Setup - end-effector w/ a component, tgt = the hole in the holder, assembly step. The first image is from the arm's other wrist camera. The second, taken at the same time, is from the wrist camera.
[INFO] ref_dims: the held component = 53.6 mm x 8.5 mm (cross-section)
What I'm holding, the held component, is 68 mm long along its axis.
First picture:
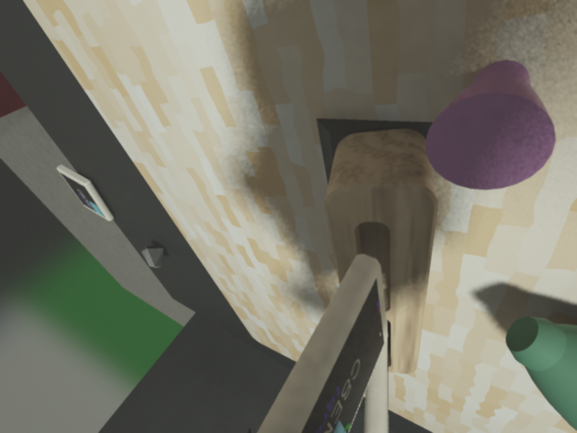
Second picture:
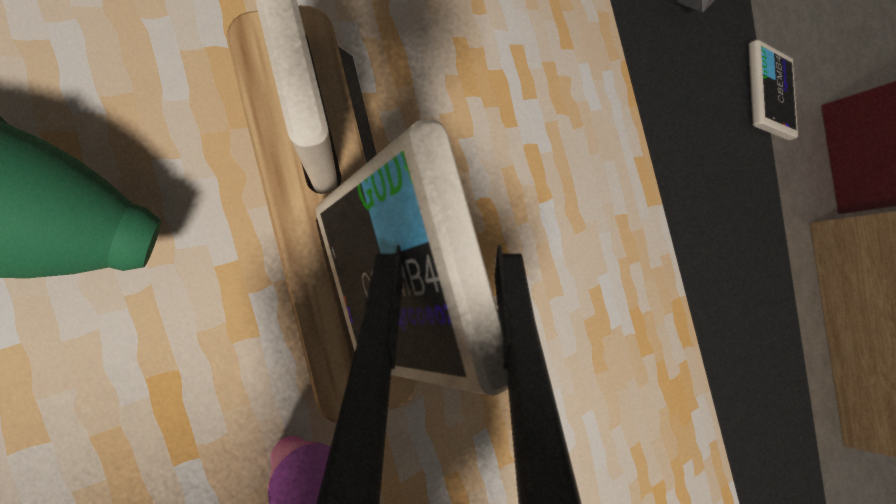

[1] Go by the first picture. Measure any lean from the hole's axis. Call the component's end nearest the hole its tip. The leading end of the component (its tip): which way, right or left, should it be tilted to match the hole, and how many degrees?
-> Left, 20°
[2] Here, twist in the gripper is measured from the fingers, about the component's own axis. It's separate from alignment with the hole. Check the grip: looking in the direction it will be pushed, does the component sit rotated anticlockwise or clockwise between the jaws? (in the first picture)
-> It sits rotated anticlockwise between the jaws.
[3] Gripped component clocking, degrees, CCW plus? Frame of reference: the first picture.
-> +18°
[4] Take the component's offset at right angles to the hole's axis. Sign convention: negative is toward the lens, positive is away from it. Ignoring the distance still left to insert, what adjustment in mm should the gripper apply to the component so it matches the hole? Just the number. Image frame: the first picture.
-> -2.0
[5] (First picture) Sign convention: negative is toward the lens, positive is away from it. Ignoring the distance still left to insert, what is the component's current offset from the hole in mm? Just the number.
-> 2.0
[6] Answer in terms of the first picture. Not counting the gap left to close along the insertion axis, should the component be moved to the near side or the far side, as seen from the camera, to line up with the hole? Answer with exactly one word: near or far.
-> near
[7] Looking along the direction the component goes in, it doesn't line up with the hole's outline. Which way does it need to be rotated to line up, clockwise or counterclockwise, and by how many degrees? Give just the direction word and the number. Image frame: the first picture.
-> clockwise 2
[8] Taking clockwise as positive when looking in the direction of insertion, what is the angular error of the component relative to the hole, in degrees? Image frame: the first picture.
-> -2°
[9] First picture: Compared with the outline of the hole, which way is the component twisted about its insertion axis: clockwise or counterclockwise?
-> It's twisted counterclockwise.
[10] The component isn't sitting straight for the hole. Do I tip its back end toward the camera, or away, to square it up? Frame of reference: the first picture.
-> Toward
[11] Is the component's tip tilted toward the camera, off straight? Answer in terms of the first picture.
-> Yes.
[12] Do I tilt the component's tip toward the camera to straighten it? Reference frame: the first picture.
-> No.
